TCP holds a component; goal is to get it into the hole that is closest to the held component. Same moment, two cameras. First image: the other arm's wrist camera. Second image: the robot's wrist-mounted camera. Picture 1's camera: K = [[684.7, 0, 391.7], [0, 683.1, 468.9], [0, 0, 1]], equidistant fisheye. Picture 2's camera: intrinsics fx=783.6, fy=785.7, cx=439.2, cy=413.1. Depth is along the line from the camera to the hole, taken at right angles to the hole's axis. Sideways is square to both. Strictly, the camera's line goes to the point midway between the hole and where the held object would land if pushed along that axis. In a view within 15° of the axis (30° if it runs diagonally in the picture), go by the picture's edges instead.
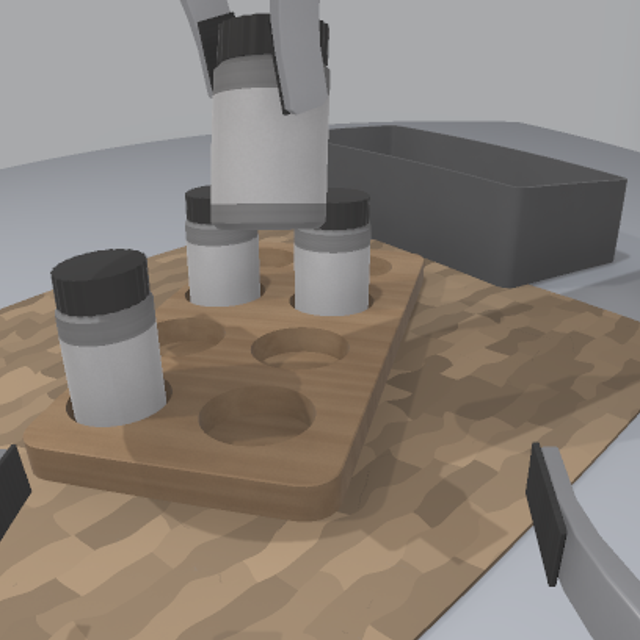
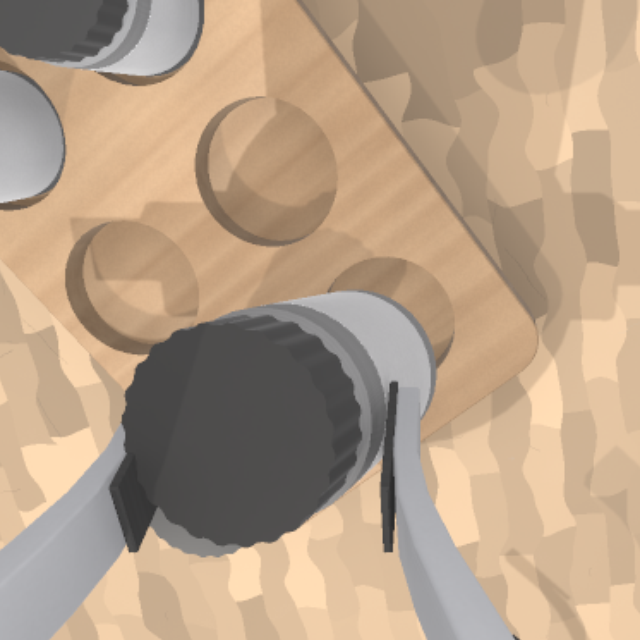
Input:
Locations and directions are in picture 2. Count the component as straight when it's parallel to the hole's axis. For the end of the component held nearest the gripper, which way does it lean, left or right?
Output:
left
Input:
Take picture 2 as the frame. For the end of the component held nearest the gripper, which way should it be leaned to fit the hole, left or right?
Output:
right
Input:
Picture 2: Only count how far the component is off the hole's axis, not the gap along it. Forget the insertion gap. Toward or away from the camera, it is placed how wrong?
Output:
Too much toward the camera
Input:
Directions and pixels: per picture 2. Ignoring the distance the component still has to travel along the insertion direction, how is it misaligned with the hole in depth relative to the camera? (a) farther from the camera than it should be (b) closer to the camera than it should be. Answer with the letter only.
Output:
b
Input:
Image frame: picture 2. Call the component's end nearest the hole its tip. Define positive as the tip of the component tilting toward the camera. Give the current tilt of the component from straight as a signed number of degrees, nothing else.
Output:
-4
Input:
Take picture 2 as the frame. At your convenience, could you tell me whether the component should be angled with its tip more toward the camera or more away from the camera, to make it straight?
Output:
Toward
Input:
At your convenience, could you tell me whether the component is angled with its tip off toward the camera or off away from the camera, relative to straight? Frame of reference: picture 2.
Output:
Away
